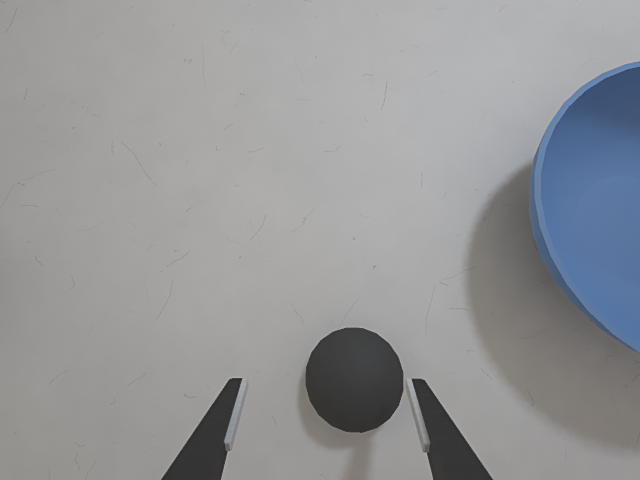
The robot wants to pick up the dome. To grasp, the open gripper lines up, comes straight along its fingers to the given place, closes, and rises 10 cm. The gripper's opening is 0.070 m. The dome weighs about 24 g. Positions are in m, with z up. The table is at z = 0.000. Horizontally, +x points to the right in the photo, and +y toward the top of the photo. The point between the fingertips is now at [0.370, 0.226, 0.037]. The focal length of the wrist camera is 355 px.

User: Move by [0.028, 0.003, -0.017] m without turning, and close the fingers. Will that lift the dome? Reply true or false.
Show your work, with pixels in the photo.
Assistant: Open fingertips: [312, 369] and [454, 370]
Their height above the table: 0.020 m
Way in: clear.
The fingers overlap it by 0.010 m from their tips.
They meet a corner or a slope.
That's too steep for friction to hold.
Answer: false

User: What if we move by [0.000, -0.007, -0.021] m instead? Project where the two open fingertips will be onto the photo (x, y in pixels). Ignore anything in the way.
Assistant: [257, 388] and [396, 388]

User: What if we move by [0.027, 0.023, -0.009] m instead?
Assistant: [310, 328] and [455, 329]
